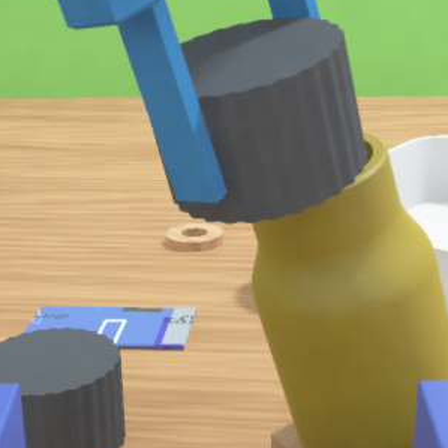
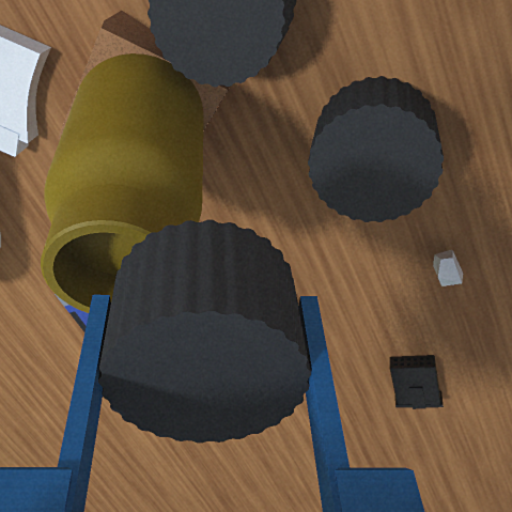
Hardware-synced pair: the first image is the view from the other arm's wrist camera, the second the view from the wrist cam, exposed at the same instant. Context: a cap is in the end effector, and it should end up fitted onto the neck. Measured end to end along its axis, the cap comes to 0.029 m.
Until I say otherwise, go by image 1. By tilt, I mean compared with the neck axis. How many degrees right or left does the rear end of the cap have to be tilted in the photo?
3° left.

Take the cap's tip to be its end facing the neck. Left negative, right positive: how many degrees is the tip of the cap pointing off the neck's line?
-3°

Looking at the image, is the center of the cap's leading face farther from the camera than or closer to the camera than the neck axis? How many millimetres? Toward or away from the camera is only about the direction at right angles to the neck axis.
Closer, 24.4 mm

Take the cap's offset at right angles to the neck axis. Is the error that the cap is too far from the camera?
No

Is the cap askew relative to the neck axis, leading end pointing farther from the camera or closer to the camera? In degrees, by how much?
Farther, 3°

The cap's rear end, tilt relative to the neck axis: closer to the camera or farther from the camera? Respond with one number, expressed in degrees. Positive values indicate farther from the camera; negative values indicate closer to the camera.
-3
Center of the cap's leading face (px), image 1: (268, 171)
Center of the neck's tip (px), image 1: (312, 163)
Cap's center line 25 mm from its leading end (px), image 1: (244, 70)
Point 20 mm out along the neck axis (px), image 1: (292, 92)
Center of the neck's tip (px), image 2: (111, 275)
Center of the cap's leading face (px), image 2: (204, 291)
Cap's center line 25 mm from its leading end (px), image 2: (204, 370)
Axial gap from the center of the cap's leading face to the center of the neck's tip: 11.6 mm
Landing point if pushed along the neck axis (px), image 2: (205, 258)
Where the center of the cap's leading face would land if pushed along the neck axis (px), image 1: (281, 216)
